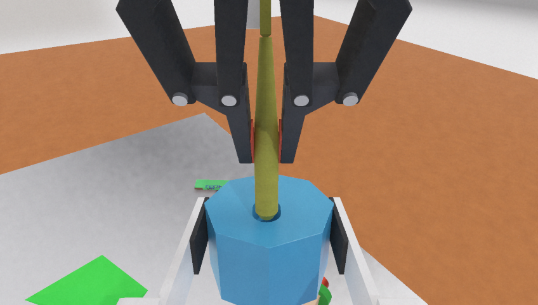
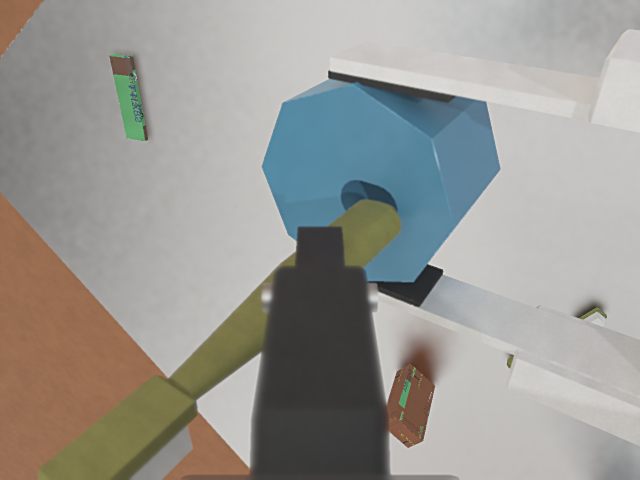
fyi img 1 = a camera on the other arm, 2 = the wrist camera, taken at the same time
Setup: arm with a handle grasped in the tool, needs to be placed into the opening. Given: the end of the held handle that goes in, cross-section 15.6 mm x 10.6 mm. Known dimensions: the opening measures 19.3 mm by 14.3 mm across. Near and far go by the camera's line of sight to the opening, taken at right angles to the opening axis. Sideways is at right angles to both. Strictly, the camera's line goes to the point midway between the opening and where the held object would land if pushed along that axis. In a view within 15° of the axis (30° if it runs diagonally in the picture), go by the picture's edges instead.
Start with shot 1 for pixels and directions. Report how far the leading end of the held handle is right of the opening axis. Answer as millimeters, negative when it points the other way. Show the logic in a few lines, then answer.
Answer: Leading end at [266, 214], opening at [266, 210]
Gap along the axis ≈ 2.0 mm
Pushed straight in, it lands at [266, 217]
Its miss has a component of 0.1 px right
Scale that way ≈ 2.04 px/mm
Offset = 0.1 / 2.04 = 0.0 mm
=> 0.0
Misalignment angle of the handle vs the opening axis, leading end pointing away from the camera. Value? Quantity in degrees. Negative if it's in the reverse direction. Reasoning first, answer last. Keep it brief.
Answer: Leading end at [266, 214]
50 mm back along its center line: [266, 111]
If it were straight, that would be at [266, 112]
The difference has a component of 1.5 px farther from the camera
At about 0.66 px/mm, that's 1.5 / 0.66 = 2.3 mm
Its back end leans asin(2.3 / 50) = 3° that way, so its leading end points closer to the camera
=> -3
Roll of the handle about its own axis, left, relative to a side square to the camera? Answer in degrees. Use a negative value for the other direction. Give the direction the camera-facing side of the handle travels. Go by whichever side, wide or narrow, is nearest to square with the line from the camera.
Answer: 1
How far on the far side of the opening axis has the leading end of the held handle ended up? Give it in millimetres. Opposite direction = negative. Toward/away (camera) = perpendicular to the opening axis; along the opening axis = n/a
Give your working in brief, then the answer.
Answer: Shot 1: leading end at [266, 214], opening at [266, 210]
Shot 2: leading end at [384, 212], opening at [368, 204]
Let g be the gap along the axis, d the offset away from shot 1's camera, and s the offset to the right in shot 1
s ≈ 0.1 mm
In shot 1 it looks -2.0 mm out along the axis: 0.82 g + 0.57 d = -2.0
In shot 2 it looks 5.0 mm across the axis (down is positive): -0.79 d - 0.61 s = 5.0
Solving: g = 2.0 mm, d = -6.4 mm
=> -6.4
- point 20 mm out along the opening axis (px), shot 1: [266, 174]
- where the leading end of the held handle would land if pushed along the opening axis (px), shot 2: [387, 209]
